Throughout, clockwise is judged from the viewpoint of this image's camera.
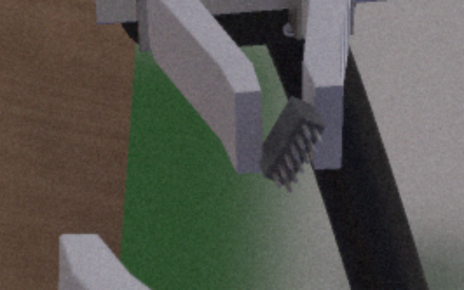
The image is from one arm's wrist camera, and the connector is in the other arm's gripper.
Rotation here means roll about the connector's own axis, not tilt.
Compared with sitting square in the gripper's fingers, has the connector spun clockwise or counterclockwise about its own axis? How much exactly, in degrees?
29° clockwise

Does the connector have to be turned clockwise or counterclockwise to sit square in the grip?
Counterclockwise
